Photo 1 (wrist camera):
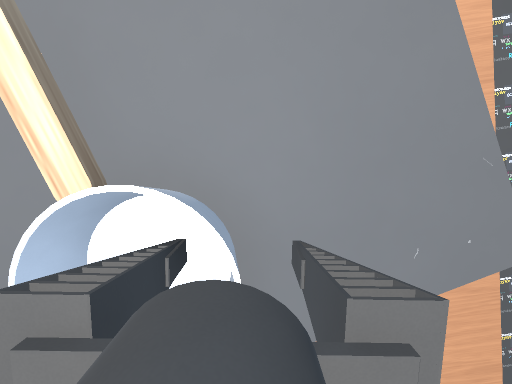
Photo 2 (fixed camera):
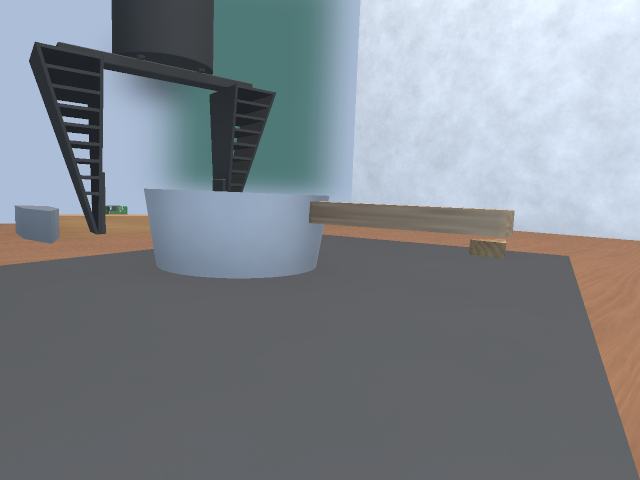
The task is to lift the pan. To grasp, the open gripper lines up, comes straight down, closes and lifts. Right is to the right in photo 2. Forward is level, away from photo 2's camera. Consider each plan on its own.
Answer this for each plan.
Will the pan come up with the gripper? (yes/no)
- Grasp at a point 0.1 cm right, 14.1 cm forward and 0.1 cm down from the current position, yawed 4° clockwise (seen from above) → no
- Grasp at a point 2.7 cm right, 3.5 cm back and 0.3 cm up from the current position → no
